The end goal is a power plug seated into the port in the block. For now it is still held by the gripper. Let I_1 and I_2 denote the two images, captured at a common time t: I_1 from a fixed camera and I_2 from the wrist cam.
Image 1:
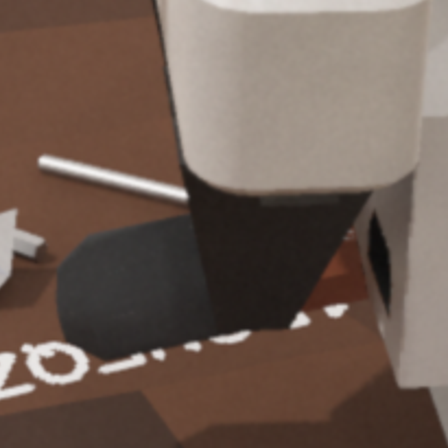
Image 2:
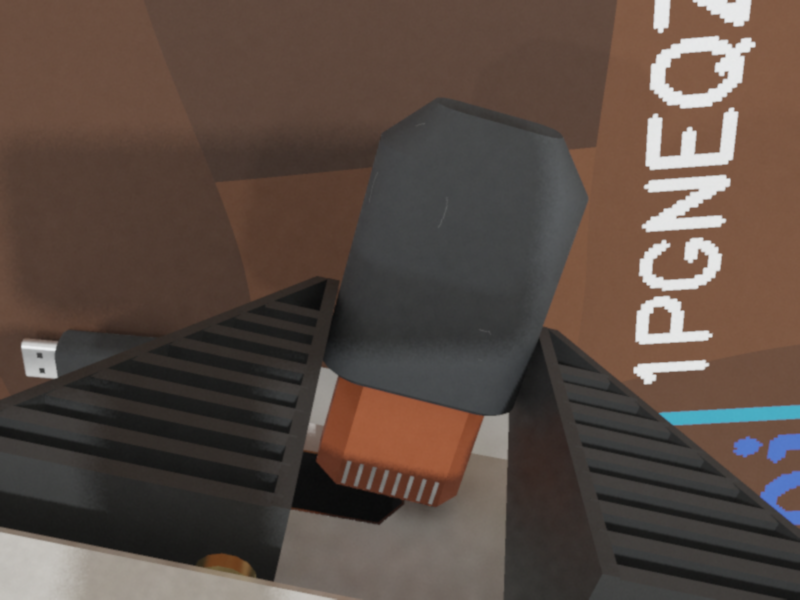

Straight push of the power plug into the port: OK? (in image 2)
Not yet. Swing the power plug's back end 13° towards the camera, pivoting on its leading end. Twist it 2° counterclockwise, as seen from its back end. Move the power plug 7 mm left and 2 mm towards the camera. Then guide it straight in.
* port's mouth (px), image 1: (380,258)
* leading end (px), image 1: (357,241)
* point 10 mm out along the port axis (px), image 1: (321,261)
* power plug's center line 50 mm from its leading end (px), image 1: (71,302)
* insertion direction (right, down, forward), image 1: [0.98, -0.03, 0.18]
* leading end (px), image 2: (386,475)
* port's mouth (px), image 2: (329,484)
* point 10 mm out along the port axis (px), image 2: (342,432)
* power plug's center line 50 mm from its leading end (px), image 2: (495,131)
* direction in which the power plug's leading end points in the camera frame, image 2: [-0.27, 0.90, 0.35]
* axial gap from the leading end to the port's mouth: 3 mm
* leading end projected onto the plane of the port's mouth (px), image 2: (382,488)
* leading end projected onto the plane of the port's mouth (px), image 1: (372,241)
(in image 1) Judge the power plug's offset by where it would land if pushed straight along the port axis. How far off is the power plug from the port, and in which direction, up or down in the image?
3 mm up
